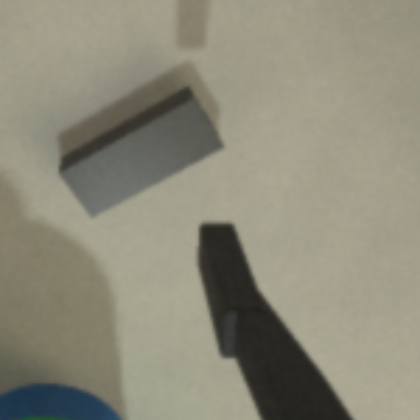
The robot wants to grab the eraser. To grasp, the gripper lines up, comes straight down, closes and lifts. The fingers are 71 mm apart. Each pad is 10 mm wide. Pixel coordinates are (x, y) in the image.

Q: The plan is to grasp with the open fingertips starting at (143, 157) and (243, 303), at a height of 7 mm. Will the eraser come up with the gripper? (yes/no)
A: no
